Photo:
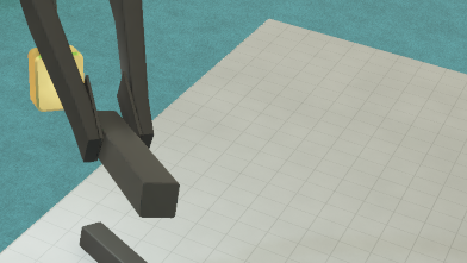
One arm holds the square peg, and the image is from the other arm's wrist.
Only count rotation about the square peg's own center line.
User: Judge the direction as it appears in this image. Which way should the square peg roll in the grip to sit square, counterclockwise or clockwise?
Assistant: counterclockwise

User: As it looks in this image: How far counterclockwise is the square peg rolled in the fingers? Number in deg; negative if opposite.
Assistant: -7.6
